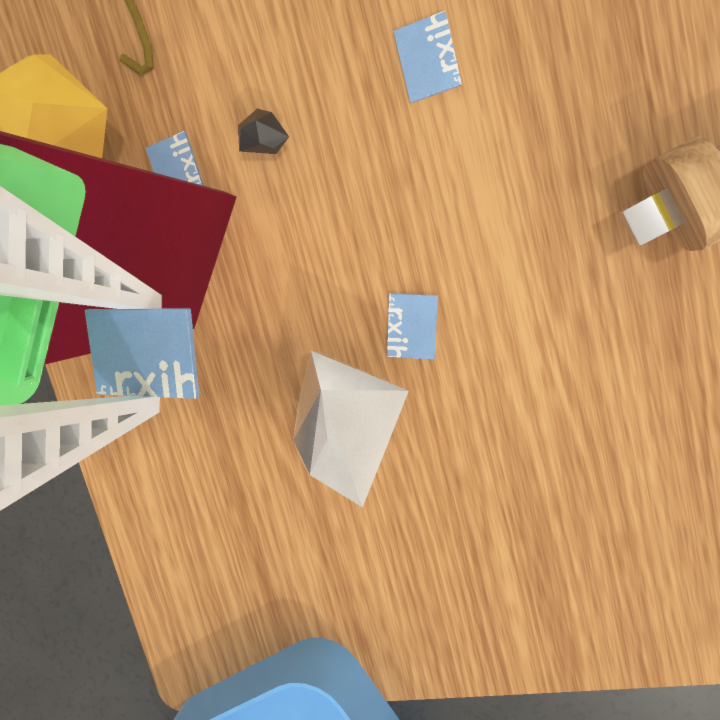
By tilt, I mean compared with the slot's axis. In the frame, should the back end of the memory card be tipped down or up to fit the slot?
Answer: down
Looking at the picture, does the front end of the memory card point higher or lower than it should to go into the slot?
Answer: lower
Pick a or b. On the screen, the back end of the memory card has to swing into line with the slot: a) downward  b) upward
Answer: a
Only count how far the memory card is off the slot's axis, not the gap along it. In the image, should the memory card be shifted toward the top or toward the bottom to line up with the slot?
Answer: Toward the bottom
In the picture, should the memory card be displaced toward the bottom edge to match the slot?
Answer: Yes
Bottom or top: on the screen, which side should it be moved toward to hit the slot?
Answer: bottom
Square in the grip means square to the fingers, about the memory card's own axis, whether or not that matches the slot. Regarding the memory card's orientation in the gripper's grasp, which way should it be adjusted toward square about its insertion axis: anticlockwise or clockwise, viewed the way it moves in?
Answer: Clockwise
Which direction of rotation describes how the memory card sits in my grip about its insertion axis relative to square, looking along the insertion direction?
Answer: Counterclockwise
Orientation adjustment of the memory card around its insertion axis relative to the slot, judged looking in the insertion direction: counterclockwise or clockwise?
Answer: clockwise
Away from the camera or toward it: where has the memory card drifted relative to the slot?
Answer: Away from it
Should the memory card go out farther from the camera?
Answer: No
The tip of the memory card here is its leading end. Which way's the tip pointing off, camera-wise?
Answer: Away from the camera.
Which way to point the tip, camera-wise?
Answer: Toward the camera.
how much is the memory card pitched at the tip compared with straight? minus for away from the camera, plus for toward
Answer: -14°
